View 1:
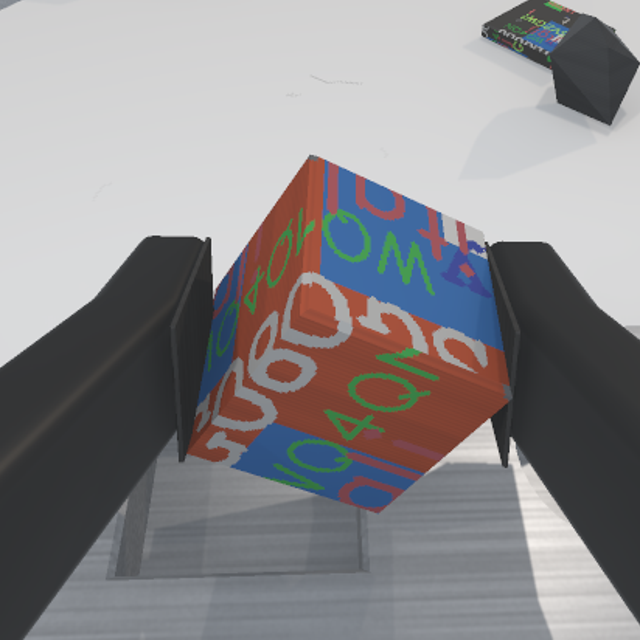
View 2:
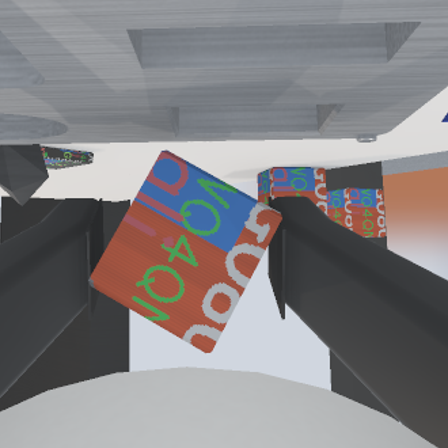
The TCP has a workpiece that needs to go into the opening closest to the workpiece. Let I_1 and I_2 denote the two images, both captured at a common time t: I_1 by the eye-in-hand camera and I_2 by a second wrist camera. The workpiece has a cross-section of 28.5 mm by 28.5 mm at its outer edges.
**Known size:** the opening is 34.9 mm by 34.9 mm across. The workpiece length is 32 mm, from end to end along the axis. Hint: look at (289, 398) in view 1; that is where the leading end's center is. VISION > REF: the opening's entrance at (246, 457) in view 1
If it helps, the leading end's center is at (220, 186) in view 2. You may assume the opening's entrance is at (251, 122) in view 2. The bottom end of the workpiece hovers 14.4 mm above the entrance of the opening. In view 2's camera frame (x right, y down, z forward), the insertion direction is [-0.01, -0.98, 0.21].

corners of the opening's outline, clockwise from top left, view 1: (150, 368), (353, 363), (363, 566), (113, 573)
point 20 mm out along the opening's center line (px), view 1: (236, 380)
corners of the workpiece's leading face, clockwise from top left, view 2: (166, 150), (280, 212), (266, 217), (170, 164)
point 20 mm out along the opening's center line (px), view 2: (253, 210)
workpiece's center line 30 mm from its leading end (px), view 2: (155, 305)
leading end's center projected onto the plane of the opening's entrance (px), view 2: (219, 124)
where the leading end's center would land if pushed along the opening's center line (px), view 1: (293, 452)
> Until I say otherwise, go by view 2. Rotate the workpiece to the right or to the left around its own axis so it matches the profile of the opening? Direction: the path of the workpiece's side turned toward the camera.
left
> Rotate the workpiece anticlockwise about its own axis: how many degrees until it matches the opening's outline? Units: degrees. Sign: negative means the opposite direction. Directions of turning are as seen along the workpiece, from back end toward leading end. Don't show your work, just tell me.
3
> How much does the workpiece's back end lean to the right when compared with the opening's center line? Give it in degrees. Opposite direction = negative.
-30
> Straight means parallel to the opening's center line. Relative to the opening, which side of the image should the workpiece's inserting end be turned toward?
Left
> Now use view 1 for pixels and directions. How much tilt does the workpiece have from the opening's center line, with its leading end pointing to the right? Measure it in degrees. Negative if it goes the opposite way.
-30
